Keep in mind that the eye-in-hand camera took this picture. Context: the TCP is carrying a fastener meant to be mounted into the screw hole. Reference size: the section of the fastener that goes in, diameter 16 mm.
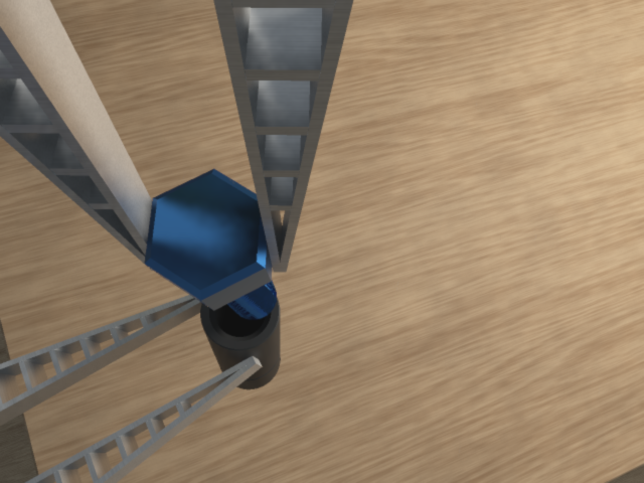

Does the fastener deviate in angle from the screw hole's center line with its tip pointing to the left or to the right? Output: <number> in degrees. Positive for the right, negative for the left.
6
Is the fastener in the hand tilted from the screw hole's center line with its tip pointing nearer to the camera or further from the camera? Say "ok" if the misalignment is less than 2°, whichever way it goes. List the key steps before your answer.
Tip at (254, 297)
50 mm back along its center line: (230, 263)
If it were straight, that would be at (246, 232)
The difference has a component of 27.0 px nearer to the camera
At about 3.48 px/mm, that's 27.0 / 3.48 = 7.8 mm
Its rear end leans asin(7.8 / 50) = 9° that way, so its tip points further from the camera
Answer: Further
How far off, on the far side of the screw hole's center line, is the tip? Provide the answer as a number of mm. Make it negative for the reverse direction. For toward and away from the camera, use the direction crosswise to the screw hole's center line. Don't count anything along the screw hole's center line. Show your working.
Tip at (254, 297), screw hole at (240, 311)
Gap along the axis ≈ 1.5 mm
Pushed straight in, it lands at (254, 298)
Its miss has a component of 9.6 px further from the camera
Scale that way ≈ 2.75 px/mm
Offset = 9.6 / 2.75 = 3.5 mm
Answer: 3.5
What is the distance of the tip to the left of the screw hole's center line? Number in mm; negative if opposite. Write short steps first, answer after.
Tip at (254, 297), screw hole at (240, 311)
Gap along the axis ≈ 1.5 mm
Pushed straight in, it lands at (254, 298)
Its miss has a component of 16.3 px to the right
Scale that way ≈ 2.94 px/mm
Offset = 16.3 / 2.94 = 5.5 mm
Answer: -5.5
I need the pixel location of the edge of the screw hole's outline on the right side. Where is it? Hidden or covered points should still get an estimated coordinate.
(265, 306)
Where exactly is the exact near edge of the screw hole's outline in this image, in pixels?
(244, 335)
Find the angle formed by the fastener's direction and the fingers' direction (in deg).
11°
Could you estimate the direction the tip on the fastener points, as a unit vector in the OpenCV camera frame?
[0.01, 0.27, 0.96]
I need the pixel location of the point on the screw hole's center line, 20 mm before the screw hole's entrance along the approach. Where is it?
(236, 290)
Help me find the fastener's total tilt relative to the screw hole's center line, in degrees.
11°
